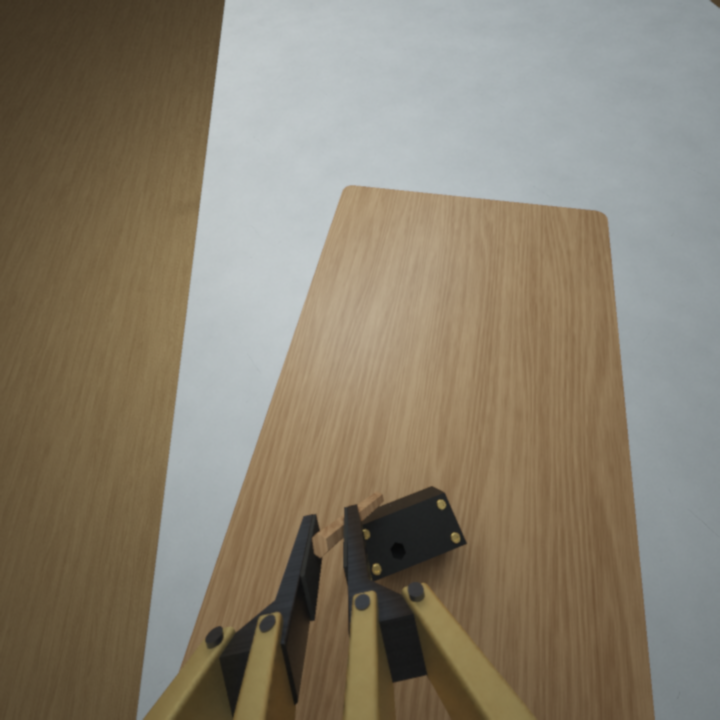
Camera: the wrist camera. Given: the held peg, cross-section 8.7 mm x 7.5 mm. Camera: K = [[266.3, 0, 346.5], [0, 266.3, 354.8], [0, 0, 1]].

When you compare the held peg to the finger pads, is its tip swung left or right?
Right
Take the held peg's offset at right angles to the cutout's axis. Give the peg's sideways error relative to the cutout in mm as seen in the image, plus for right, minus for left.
-11.5 mm
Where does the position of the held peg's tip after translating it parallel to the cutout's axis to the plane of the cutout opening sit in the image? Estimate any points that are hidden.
(377, 497)
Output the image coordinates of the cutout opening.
(398, 550)
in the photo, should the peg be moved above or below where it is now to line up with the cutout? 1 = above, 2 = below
2
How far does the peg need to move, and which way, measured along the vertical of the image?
29.6 mm toward the bottom
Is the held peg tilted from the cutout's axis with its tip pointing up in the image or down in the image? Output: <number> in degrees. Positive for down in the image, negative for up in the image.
-5
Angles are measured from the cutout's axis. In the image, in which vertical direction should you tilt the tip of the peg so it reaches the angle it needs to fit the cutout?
Down
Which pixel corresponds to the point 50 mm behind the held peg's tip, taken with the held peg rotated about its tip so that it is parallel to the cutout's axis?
(381, 514)
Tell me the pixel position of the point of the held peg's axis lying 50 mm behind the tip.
(346, 523)
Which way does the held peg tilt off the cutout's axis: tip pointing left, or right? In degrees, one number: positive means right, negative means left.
+20
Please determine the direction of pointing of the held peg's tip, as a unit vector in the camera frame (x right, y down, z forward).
[0.42, 0.22, 0.88]
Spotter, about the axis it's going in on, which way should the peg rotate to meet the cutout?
Counterclockwise
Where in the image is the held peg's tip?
(378, 498)
